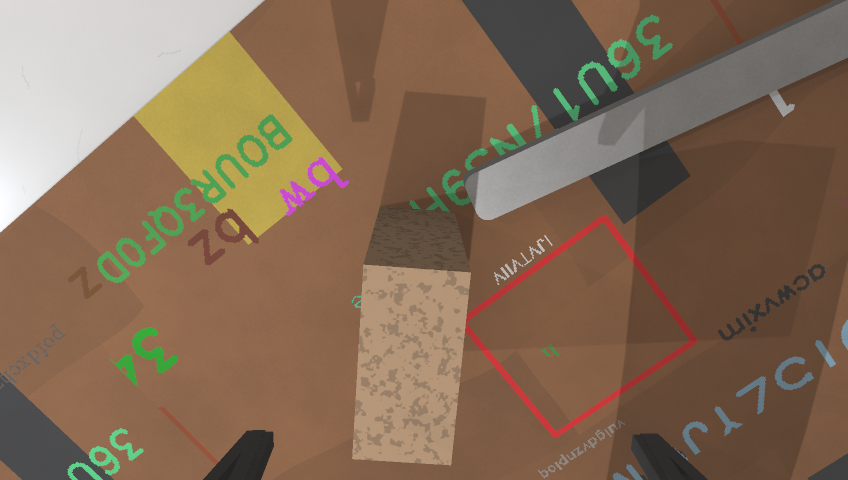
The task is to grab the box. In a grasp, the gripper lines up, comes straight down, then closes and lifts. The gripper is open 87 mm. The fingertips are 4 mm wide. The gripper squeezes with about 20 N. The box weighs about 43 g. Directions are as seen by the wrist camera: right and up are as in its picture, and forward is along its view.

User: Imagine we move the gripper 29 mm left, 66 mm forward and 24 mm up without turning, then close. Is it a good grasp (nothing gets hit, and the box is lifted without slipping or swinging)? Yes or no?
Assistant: Yes
